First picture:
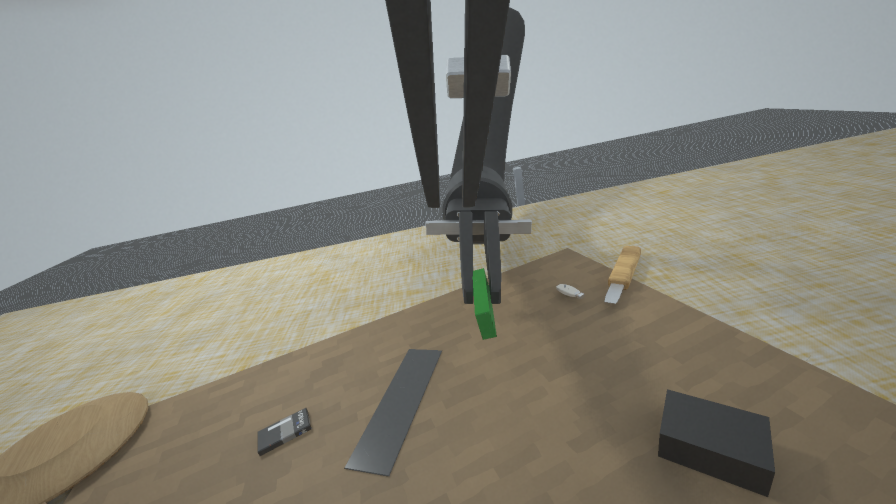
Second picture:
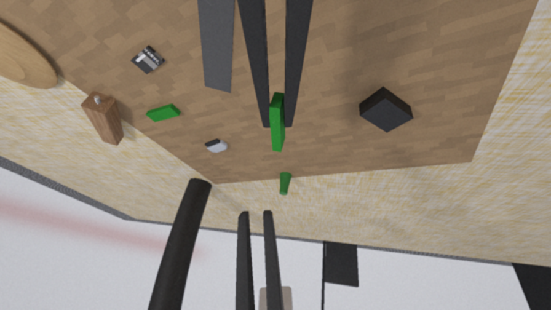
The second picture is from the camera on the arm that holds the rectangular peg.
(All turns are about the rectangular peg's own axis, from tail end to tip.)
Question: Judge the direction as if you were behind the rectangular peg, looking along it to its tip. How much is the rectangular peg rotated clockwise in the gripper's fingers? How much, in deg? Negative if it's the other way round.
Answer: 14

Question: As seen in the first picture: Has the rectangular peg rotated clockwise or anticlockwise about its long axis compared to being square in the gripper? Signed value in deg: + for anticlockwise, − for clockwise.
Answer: 14

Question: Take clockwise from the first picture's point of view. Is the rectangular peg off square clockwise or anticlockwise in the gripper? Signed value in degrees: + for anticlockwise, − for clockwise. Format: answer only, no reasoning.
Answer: 14
